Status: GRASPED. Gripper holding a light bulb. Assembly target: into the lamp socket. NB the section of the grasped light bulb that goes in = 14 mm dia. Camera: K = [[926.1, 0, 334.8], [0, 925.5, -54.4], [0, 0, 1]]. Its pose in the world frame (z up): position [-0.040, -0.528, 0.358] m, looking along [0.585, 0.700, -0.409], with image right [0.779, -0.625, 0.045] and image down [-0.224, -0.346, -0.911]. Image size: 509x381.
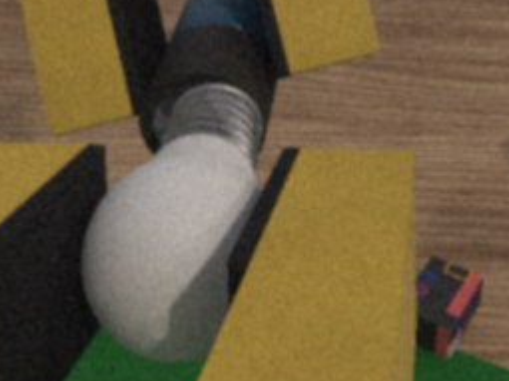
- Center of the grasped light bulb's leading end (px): [217, 121]
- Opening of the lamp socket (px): [201, 127]
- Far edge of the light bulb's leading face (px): [206, 157]
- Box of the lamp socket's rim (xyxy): [154, 87, 250, 165]
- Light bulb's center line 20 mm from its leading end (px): [195, 206]
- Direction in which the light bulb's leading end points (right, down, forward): [0.02, -0.38, 0.93]
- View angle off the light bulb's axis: 34 deg
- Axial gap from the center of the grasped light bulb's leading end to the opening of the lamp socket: 4.7 mm
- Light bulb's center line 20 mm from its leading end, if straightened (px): [189, 213]
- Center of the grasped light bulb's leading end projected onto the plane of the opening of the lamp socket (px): [223, 103]
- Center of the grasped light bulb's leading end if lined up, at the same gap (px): [195, 145]

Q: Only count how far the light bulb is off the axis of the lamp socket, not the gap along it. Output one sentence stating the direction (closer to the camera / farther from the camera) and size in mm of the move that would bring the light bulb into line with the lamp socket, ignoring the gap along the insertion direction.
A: Move it 5.6 mm farther from the camera.

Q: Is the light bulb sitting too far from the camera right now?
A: No

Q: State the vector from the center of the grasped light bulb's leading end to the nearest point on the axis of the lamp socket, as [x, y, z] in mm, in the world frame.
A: [-2.4, 2.4, -4.9]

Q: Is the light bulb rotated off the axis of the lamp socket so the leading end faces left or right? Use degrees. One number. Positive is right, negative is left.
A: -1

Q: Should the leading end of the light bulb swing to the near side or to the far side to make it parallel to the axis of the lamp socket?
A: Near side

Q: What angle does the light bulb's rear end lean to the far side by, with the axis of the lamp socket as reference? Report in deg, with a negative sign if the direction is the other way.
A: -4

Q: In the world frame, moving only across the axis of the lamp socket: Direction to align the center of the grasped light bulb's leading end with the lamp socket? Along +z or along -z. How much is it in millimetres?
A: 4.9 mm -z

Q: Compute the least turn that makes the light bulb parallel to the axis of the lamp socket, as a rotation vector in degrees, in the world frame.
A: [2, -2, -2]

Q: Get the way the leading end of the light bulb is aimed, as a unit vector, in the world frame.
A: [0.65, 0.76, -0.03]

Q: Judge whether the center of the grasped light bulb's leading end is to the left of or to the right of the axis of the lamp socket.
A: Right
